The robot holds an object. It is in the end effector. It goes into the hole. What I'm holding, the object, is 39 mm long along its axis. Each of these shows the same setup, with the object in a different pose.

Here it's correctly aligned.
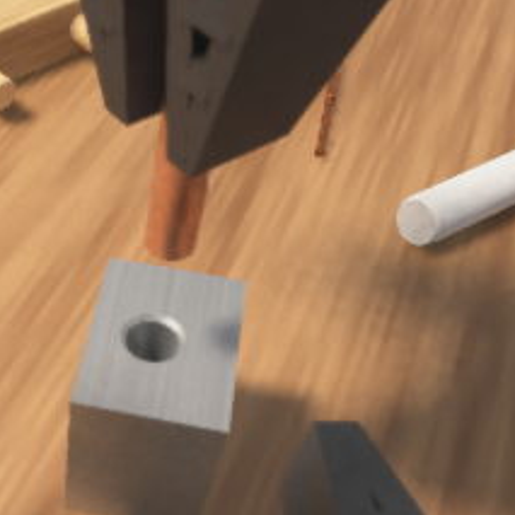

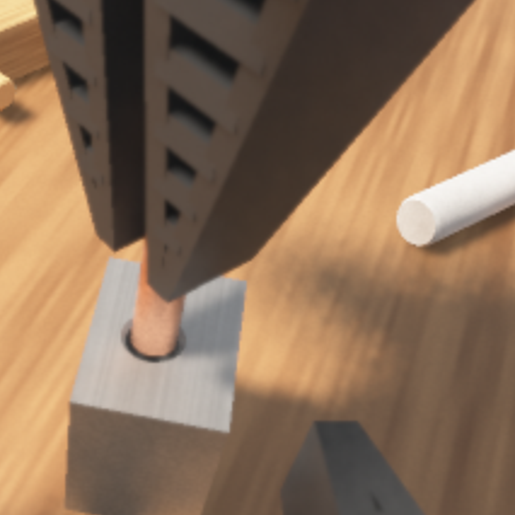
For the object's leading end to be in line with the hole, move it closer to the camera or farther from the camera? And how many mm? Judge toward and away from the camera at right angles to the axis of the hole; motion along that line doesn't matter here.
0.3 mm farther

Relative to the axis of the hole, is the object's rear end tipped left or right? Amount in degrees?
0°
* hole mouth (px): (153,337)

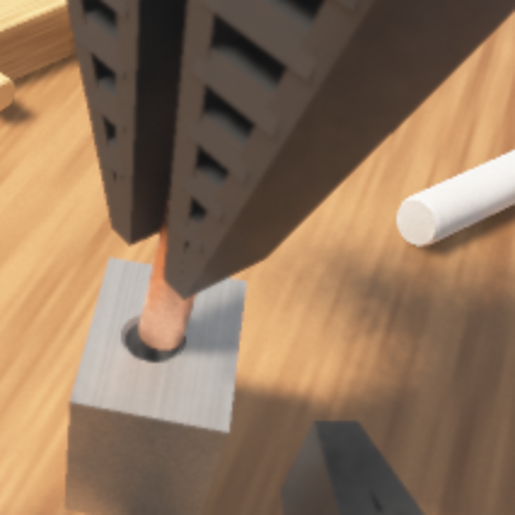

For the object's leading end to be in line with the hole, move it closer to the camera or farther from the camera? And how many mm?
0.8 mm closer

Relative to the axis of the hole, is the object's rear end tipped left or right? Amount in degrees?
3° right
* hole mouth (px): (153,337)
